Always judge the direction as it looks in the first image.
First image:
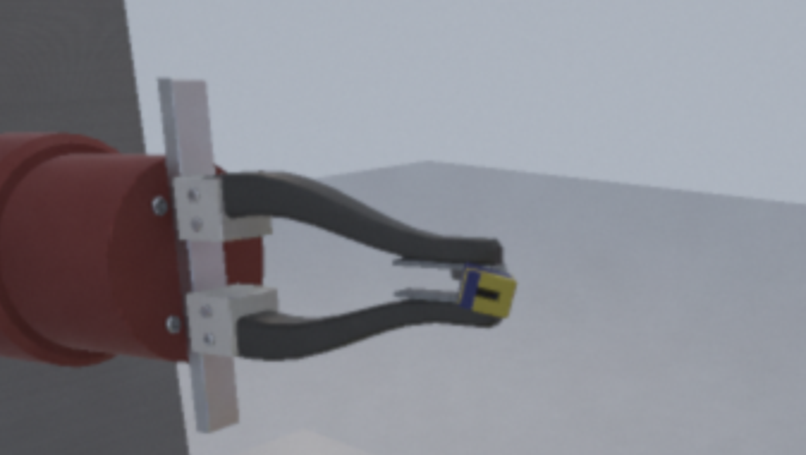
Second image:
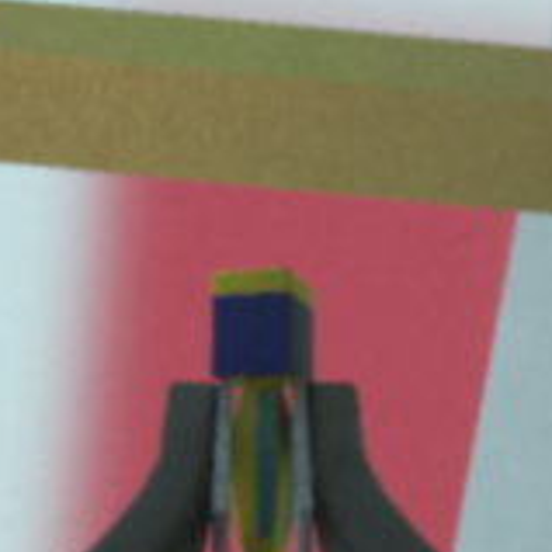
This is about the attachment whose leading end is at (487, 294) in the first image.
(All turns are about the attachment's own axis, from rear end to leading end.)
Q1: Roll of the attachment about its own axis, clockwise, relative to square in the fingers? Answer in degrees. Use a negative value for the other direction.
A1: +16
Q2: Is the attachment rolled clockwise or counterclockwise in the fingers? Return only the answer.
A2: Clockwise
